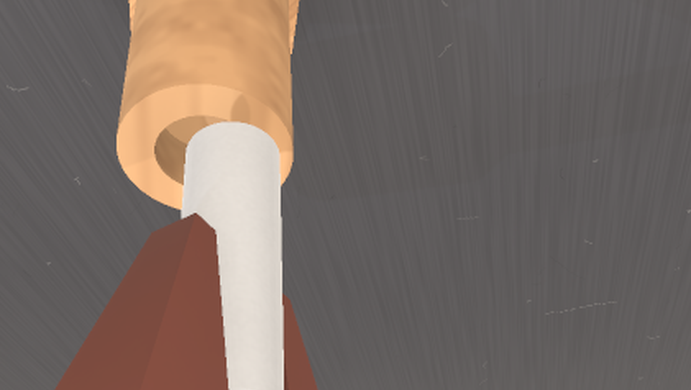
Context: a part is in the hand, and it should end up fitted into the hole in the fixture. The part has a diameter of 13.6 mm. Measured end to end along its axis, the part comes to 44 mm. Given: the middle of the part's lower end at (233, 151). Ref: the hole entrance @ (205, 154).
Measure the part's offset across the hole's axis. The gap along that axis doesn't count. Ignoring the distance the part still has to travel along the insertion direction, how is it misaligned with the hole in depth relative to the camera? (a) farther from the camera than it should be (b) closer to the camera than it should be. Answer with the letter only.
b

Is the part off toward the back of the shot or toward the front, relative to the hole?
Toward the front
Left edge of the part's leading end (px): (195, 148)
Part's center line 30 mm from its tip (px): (228, 322)
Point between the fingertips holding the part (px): (225, 261)
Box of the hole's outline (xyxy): [154, 115, 256, 190]
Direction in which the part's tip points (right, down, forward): [-0.03, -0.84, 0.55]
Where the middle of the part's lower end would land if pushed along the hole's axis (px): (234, 119)
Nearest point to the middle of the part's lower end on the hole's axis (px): (204, 186)
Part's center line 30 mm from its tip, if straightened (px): (228, 322)
